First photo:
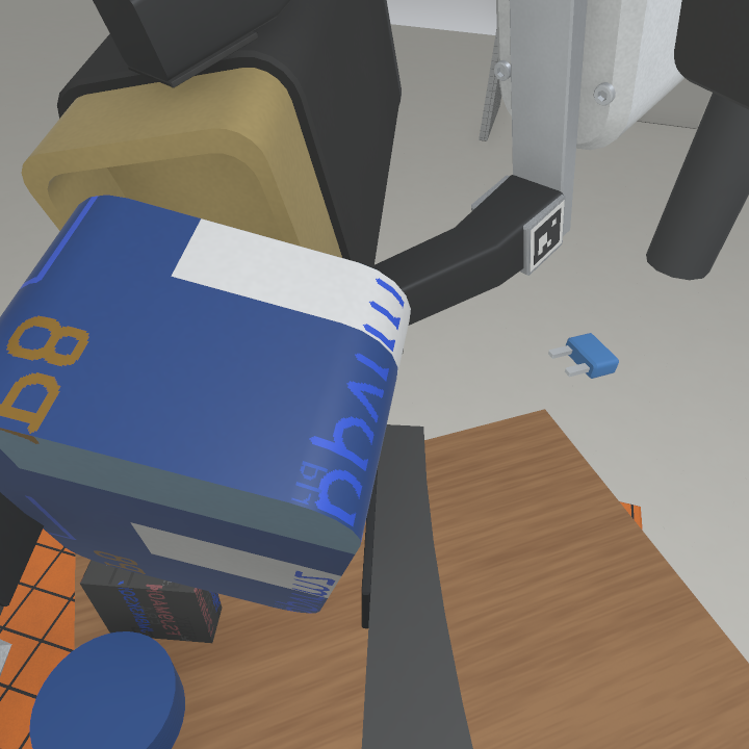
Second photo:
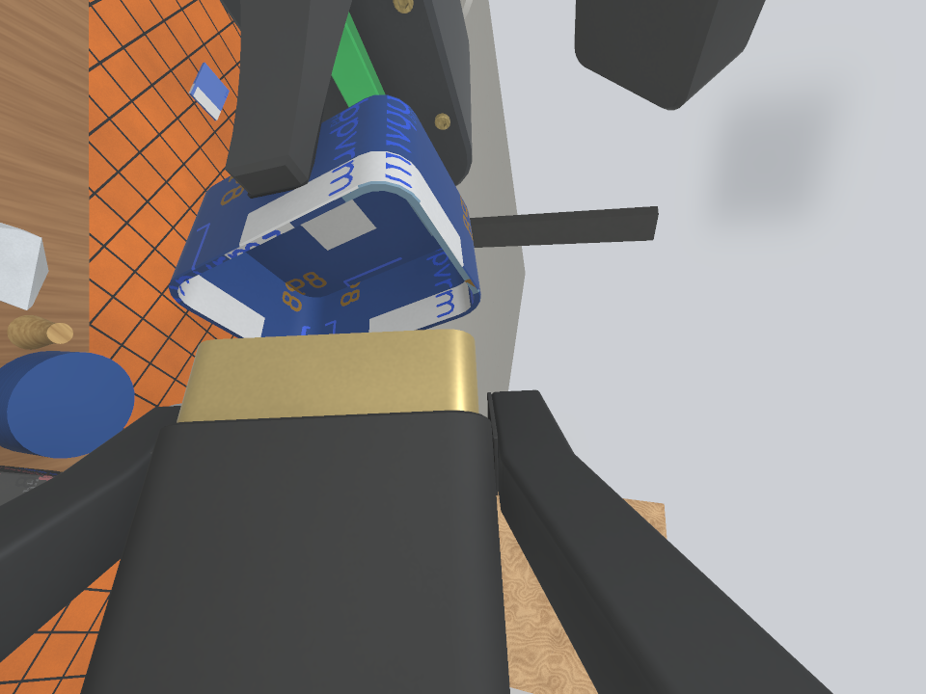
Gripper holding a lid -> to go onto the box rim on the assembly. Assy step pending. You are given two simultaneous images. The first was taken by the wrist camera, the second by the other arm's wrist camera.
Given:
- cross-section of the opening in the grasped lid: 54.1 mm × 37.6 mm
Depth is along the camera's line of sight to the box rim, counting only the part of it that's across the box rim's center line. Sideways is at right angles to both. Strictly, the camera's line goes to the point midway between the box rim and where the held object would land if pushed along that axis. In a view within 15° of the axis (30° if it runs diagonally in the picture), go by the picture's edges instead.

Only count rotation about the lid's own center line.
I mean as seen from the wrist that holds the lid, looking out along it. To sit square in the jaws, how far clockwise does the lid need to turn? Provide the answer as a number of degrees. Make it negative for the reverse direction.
-9.7
